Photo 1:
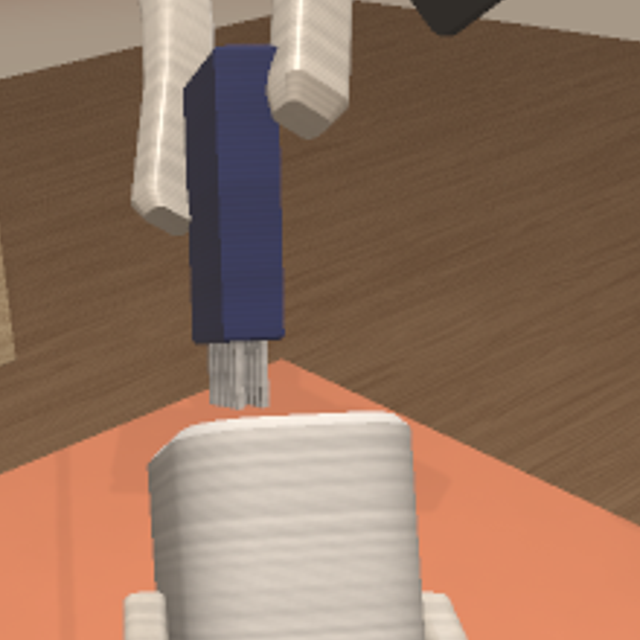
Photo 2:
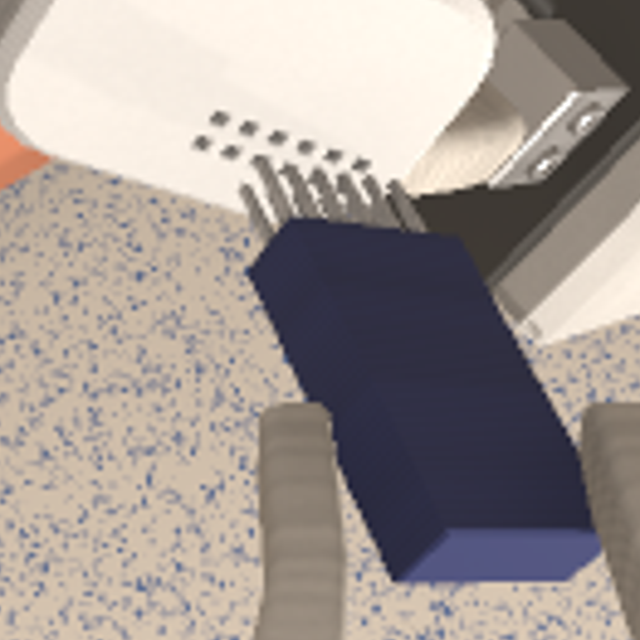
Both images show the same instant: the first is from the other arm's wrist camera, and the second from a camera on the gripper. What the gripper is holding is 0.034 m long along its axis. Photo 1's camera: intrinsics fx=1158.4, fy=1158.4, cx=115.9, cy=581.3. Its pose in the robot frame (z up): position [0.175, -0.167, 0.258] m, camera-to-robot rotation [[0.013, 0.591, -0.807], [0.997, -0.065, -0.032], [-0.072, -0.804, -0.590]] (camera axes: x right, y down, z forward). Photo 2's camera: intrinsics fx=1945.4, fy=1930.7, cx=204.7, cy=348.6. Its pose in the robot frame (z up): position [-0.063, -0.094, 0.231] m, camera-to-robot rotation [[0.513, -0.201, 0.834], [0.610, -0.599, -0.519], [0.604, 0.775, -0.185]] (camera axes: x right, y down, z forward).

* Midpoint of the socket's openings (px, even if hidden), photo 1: (232, 431)
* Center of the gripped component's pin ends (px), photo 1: (237, 406)
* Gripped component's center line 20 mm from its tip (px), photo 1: (231, 209)
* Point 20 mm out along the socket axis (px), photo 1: (220, 247)
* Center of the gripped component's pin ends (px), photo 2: (319, 184)
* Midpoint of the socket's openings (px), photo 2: (282, 155)
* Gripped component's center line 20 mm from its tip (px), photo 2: (427, 394)
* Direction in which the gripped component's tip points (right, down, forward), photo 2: [-0.34, -0.78, 0.53]
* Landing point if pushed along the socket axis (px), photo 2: (313, 163)
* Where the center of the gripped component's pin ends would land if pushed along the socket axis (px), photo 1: (239, 428)
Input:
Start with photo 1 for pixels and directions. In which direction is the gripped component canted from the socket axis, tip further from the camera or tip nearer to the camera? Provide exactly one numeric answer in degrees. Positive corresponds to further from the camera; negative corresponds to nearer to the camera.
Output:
12
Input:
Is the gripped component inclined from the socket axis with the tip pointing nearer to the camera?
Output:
No
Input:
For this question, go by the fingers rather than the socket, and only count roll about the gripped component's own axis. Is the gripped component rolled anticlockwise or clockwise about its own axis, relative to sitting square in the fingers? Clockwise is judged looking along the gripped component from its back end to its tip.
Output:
Clockwise
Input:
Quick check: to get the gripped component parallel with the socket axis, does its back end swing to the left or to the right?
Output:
Left
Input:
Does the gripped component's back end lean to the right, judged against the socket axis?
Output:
Yes
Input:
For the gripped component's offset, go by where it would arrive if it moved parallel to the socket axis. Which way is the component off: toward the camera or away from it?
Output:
Toward the camera, 2.6 mm.
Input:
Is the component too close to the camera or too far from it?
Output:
Too close
